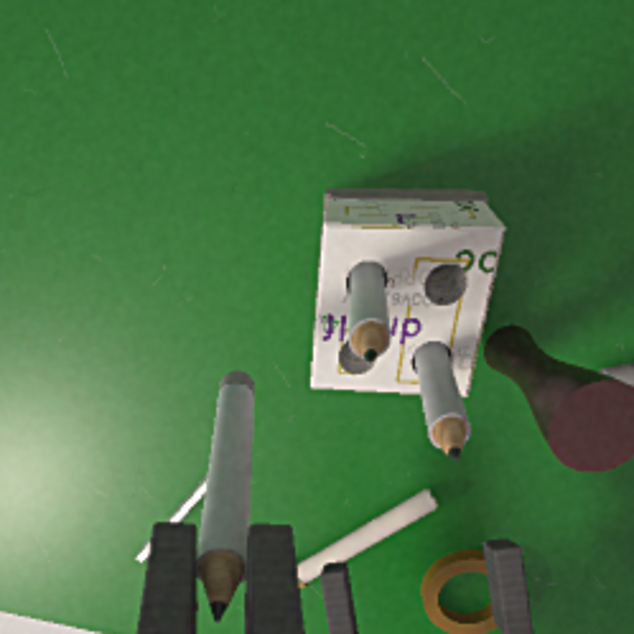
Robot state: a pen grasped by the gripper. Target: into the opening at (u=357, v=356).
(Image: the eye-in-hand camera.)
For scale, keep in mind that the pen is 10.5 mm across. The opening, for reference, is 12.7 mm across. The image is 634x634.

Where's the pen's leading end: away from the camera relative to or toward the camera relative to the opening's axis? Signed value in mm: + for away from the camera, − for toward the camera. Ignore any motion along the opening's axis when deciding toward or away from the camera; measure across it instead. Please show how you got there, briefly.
Leading end at (237, 385), opening at (357, 356)
Gap along the axis ≈ 29.6 mm
Pushed straight in, it lands at (249, 351)
Its miss has a component of 10.5 px away from the camera
Scale that way ≈ 2.92 px/mm
Offset = 10.5 / 2.92 = 3.6 mm
Answer: 3.6

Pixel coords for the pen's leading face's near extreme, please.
(238, 372)

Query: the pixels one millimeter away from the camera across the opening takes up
3.0
